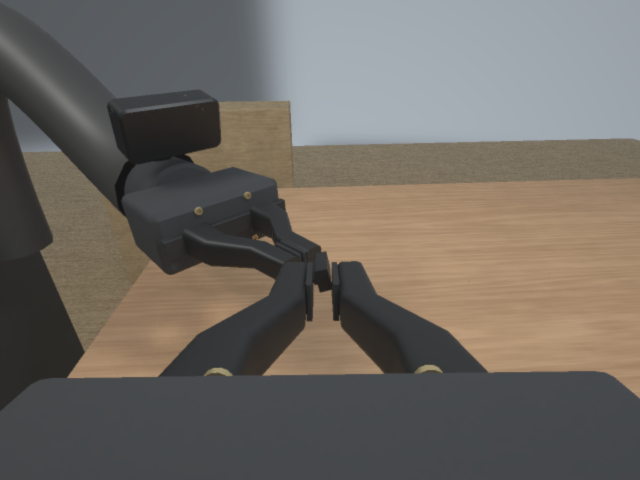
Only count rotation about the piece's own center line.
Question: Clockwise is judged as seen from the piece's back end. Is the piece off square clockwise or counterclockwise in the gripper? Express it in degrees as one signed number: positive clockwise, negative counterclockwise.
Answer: -14

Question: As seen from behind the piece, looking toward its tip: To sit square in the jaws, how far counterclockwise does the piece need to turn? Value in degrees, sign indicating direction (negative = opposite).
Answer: -14
